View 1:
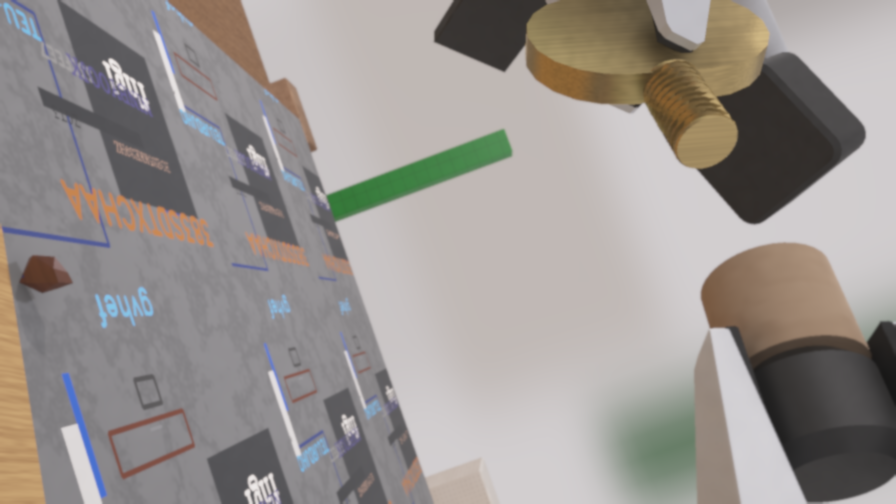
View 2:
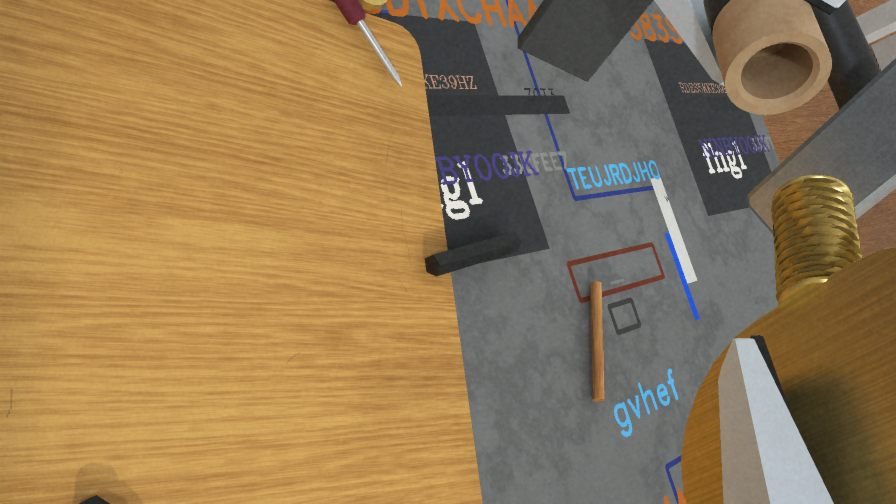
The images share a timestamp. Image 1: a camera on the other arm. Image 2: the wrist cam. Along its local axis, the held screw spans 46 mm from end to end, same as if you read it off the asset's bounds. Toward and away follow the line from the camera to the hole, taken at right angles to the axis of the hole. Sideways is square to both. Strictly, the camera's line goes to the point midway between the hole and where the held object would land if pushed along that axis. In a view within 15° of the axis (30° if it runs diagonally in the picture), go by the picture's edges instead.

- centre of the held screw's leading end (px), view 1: [706, 143]
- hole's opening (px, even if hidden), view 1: [764, 284]
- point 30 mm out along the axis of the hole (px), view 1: [705, 127]
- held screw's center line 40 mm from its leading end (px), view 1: [630, 22]
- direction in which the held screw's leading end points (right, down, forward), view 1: [0.12, 0.67, -0.74]
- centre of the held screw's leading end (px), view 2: [811, 200]
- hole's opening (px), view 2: [777, 75]
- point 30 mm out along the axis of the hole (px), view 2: [823, 214]
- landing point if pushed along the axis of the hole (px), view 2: [768, 66]
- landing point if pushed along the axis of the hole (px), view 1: [763, 295]

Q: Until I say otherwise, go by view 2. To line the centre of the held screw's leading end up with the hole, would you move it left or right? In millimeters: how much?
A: right, 0.9 mm

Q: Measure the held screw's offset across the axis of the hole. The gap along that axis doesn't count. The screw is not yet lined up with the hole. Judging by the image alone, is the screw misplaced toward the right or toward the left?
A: Toward the left

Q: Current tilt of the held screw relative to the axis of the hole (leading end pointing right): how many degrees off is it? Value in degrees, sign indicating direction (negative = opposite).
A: 8

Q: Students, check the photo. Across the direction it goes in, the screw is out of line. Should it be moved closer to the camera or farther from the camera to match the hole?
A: Farther

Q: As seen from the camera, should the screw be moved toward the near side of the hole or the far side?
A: far

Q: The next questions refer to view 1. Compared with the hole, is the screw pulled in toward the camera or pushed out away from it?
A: Pushed out

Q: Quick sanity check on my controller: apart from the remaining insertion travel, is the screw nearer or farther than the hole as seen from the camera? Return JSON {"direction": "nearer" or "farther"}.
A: {"direction": "farther"}
